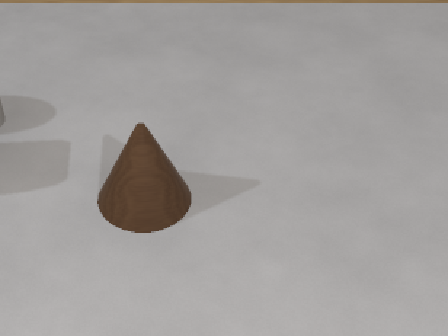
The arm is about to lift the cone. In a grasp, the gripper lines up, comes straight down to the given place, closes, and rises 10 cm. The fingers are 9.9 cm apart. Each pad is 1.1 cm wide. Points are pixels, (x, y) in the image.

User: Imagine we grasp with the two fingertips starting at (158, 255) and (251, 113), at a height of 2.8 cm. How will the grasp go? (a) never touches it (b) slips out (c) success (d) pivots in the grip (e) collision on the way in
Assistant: a
